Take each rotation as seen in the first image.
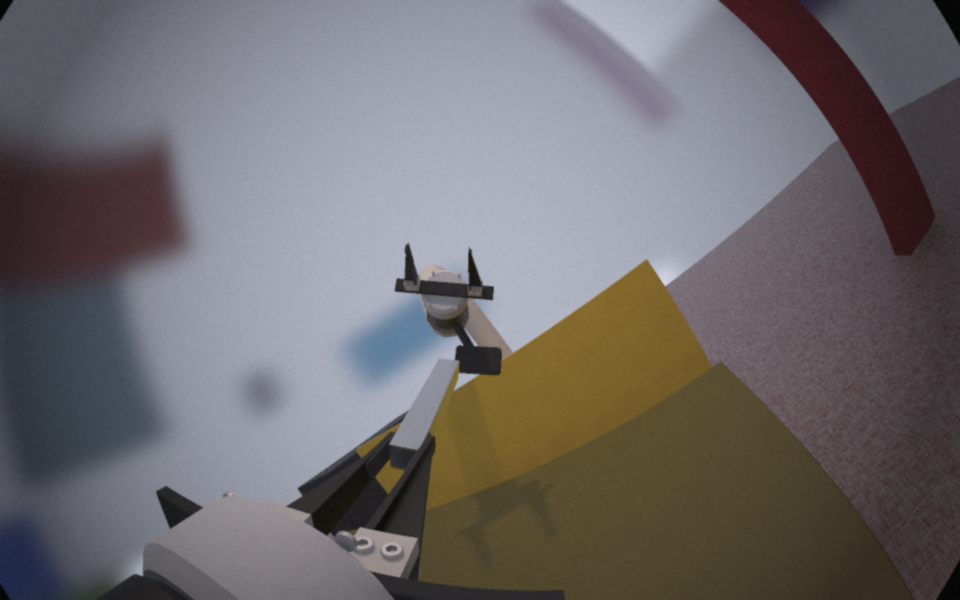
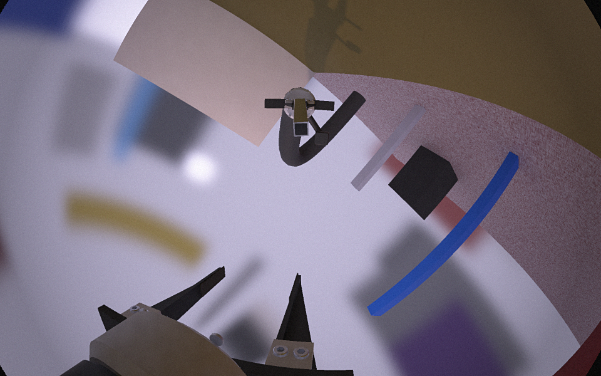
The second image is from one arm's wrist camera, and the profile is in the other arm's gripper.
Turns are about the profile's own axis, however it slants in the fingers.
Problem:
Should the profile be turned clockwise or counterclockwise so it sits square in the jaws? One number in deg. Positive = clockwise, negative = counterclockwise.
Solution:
-5
